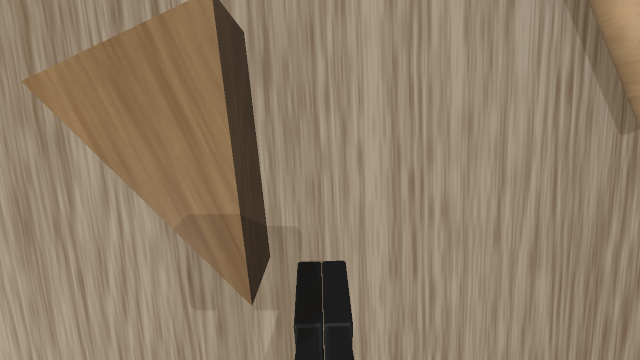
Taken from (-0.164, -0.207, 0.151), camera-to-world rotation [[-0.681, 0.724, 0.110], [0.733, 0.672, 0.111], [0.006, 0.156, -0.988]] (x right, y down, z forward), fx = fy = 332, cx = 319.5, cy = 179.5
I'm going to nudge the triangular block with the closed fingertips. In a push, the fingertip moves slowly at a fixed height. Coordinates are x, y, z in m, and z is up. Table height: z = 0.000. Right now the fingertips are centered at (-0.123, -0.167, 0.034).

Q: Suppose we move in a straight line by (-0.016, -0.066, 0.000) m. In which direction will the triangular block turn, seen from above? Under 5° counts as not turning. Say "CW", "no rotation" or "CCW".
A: no rotation

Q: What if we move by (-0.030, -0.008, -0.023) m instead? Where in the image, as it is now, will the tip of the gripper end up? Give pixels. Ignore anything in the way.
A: (355, 197)
